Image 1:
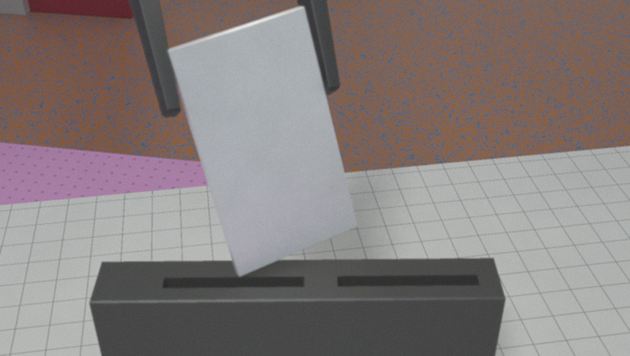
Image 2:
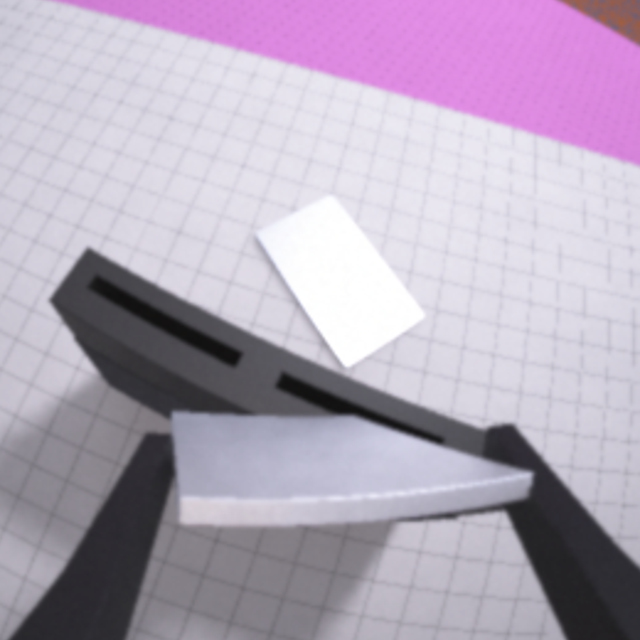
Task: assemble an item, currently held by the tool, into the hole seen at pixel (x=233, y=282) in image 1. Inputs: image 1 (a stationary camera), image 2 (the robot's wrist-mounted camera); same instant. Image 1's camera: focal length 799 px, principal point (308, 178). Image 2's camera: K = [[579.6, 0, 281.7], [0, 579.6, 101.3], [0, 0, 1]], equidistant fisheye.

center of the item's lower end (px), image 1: (298, 249)
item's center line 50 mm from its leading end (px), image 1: (260, 115)
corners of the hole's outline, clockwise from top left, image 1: (164, 277), (304, 276), (304, 286), (162, 288)
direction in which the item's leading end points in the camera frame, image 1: [0.24, 0.90, 0.37]
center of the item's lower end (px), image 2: (264, 423)
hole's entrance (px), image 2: (360, 415)
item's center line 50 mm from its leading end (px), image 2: (313, 463)
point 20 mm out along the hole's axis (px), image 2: (379, 399)
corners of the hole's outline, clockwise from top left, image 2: (282, 371), (445, 438), (438, 455), (274, 387)
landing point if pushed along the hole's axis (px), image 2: (263, 424)
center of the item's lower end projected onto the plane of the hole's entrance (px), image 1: (298, 256)

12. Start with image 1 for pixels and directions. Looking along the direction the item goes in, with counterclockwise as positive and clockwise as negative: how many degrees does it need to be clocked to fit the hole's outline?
-25.4°

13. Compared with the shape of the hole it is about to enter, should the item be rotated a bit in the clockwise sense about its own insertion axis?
Yes

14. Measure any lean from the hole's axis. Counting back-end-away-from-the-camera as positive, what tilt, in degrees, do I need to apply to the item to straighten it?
-14.4 degrees

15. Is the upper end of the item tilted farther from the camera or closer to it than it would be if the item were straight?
farther

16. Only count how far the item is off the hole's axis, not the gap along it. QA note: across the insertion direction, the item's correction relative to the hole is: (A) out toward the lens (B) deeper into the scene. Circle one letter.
A

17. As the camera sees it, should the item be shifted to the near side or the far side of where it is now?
the near side

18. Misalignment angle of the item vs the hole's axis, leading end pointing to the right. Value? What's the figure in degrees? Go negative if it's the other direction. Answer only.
12.2

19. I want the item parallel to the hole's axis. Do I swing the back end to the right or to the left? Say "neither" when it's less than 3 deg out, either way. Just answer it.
right
